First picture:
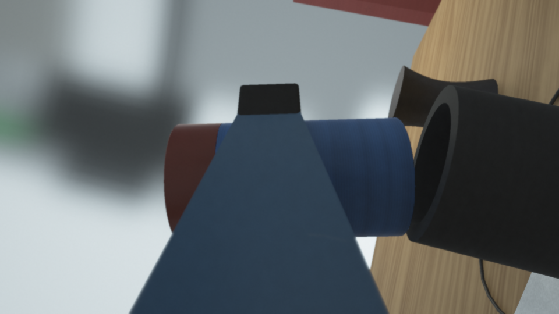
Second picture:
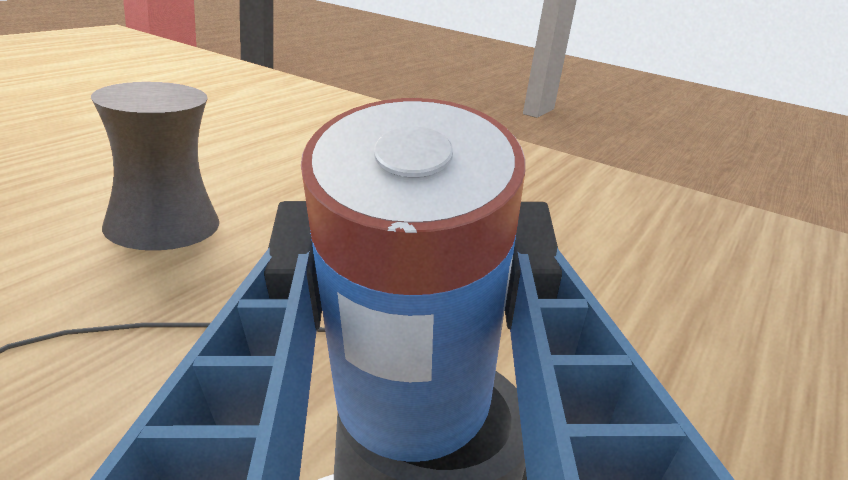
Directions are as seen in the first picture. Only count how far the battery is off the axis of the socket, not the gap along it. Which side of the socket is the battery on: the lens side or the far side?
the far side

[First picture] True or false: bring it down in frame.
False

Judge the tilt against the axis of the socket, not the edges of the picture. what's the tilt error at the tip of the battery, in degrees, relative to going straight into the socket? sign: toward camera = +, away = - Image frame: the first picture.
-8°

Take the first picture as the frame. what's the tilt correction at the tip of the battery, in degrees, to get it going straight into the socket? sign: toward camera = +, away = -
+8°

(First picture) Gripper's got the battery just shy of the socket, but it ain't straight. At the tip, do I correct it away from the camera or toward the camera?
Toward

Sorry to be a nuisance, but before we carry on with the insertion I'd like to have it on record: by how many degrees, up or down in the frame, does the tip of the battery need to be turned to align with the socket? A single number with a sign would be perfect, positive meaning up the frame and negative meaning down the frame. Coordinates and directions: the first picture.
-15°

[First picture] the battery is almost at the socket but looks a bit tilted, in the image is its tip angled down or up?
its tip is angled up.

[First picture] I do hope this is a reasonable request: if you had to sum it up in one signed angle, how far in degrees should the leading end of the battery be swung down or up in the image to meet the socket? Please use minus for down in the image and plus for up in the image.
-15°
